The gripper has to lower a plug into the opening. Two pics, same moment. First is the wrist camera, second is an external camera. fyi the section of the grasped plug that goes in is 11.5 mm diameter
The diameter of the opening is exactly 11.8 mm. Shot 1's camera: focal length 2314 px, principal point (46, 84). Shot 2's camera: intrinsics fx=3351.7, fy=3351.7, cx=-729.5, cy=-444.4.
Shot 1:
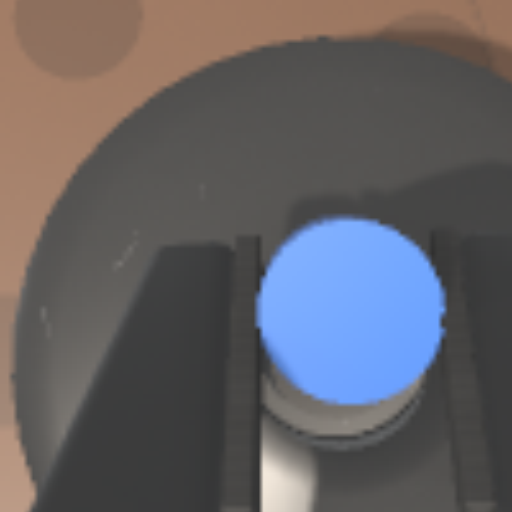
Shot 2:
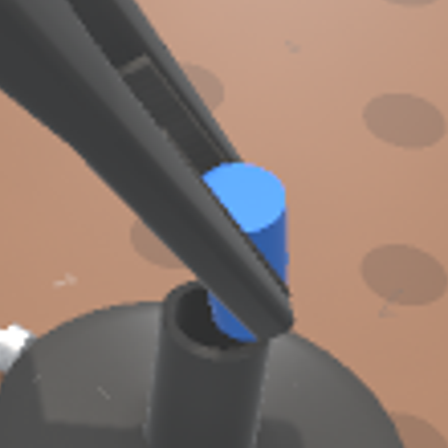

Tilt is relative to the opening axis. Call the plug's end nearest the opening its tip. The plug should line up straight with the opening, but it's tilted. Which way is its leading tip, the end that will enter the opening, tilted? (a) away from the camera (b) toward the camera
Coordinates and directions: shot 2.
a
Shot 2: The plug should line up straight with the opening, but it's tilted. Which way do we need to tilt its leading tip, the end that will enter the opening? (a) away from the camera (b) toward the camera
b
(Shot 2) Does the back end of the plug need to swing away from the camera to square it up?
Yes
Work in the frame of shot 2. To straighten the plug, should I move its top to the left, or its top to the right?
Top to the right
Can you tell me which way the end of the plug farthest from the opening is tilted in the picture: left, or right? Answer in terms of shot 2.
Left
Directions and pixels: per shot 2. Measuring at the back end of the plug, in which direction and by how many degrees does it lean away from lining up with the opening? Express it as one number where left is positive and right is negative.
+9°
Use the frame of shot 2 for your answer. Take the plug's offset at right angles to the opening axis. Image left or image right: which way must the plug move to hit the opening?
Image left
